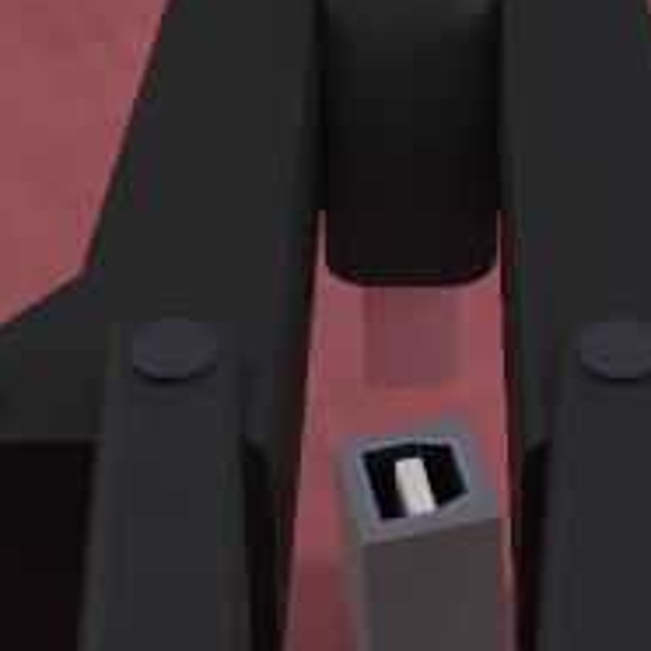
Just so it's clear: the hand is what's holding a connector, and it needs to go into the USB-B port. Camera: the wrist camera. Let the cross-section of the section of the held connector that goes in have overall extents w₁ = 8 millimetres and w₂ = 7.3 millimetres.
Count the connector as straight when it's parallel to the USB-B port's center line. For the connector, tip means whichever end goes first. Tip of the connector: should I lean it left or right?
Right.
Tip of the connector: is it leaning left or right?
Left.
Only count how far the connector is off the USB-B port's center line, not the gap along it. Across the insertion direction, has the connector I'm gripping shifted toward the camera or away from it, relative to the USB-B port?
It has shifted toward the camera.
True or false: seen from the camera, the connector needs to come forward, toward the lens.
False
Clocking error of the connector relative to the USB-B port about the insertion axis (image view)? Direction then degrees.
CW 14 deg
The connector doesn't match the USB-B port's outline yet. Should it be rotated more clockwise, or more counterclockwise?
It should be rotated more counterclockwise.
